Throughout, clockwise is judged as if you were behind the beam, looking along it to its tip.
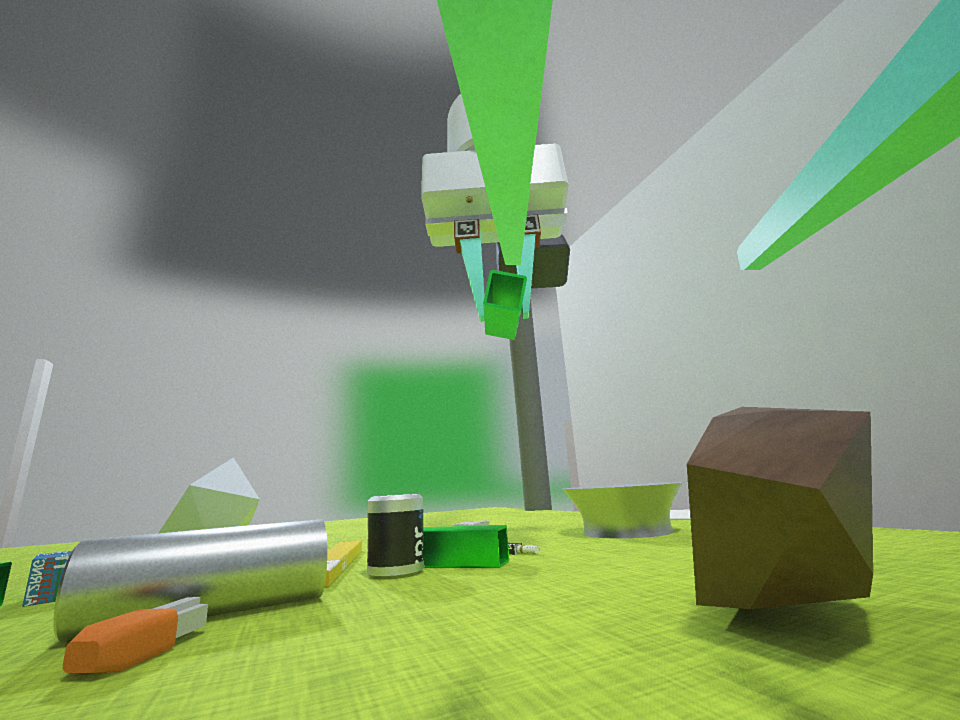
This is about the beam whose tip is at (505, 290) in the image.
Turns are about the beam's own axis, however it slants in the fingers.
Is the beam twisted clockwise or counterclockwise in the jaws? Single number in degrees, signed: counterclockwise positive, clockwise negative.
15

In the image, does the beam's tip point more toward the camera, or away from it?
Toward

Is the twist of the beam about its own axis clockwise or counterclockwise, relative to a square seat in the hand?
Counterclockwise
